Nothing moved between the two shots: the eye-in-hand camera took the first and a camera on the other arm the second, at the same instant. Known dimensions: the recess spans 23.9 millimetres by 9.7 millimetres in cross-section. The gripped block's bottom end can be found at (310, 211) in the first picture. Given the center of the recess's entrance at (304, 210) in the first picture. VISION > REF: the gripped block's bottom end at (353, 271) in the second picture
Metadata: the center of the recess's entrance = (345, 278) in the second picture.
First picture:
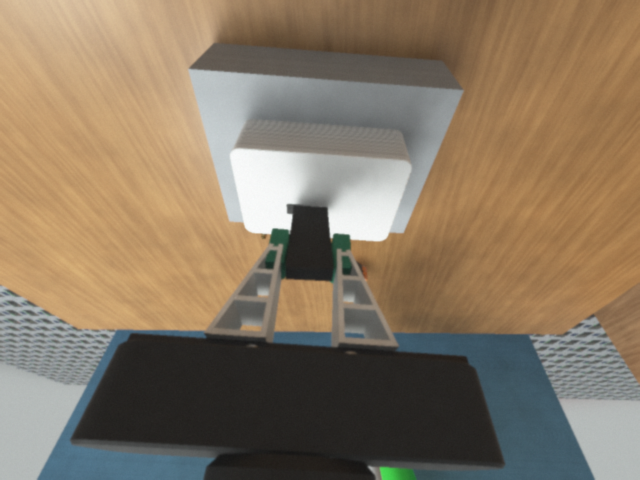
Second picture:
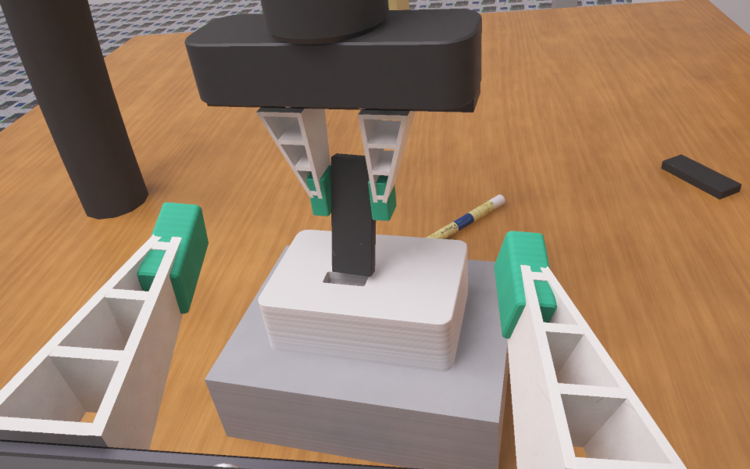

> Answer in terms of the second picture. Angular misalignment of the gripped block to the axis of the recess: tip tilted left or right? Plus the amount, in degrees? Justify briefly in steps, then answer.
Tip at (353, 271)
50 mm back along its center line: (353, 181)
If it were straight, that would be at (341, 192)
The difference has a component of 14.6 px right
At about 2.01 px/mm, that's 14.6 / 2.01 = 7.3 mm
Its back end leans asin(7.3 / 50) = 8° that way, so its tip points left
Final answer: left, 8°
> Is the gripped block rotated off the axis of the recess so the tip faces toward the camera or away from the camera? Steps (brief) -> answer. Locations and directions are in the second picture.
If it were straight, the gripped block would be seen about 52° from end-on
It's seen about 66° from end-on
Its back end leans 66 - 52 = 14° away from the camera, so its tip points toward the camera
Final answer: toward
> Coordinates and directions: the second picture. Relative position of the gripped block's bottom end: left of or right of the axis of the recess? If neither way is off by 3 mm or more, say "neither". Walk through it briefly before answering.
Tip at (353, 271), recess at (345, 278)
Gap along the axis ≈ 3.2 mm
Pushed straight in, it lands at (354, 276)
Its miss has a component of 8.7 px right
Scale that way ≈ 1.86 px/mm
Offset = 8.7 / 1.86 = 4.7 mm
Final answer: right
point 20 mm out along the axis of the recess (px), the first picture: (301, 232)
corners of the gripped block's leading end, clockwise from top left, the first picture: (294, 205), (327, 207), (326, 216), (293, 214)
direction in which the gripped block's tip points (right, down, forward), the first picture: [-0.02, -0.55, 0.83]
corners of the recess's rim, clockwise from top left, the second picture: (327, 271), (369, 274), (364, 286), (321, 282)
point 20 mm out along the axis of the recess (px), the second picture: (340, 249)
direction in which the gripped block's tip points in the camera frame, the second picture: [-0.02, 0.93, 0.36]
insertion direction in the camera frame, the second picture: [0.10, 0.81, 0.58]
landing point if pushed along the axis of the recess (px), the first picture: (310, 207)
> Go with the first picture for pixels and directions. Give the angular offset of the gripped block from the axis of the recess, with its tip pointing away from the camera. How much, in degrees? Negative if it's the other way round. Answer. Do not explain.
16
